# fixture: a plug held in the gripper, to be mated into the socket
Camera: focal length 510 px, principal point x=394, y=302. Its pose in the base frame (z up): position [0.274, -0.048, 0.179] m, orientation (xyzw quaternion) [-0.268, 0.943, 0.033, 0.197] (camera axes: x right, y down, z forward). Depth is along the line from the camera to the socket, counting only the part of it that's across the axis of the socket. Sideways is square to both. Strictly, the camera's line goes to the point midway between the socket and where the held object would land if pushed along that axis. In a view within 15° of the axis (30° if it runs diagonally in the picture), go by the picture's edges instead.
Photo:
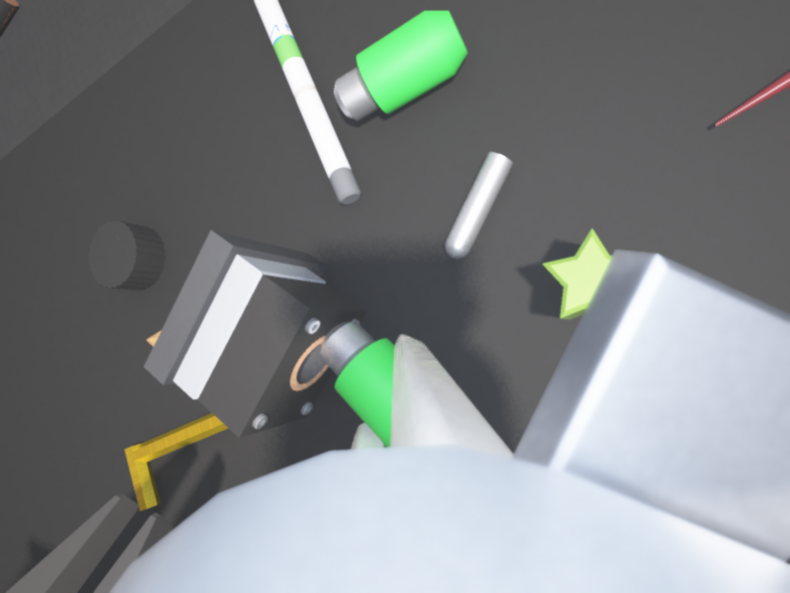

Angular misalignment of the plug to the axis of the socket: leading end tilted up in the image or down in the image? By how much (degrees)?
Up, 10°
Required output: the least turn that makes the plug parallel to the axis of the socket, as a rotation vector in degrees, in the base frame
[0, 0, 10]
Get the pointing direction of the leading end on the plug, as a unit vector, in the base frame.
[0.98, -0.18, 0.00]
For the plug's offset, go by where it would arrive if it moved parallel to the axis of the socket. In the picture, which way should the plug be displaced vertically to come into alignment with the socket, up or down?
Down
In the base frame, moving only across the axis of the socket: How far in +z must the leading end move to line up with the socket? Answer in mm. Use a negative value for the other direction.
+1
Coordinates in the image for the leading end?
x=335, y=335
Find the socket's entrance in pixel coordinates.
x=315, y=362
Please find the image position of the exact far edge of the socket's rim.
x=323, y=368
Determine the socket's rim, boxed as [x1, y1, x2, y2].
[296, 341, 332, 384]
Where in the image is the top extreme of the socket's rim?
x=330, y=342
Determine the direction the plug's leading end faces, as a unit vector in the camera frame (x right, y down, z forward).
[-0.68, -0.66, 0.32]
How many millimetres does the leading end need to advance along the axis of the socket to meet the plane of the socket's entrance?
1 mm
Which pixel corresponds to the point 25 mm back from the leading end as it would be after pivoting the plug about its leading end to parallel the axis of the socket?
x=394, y=378
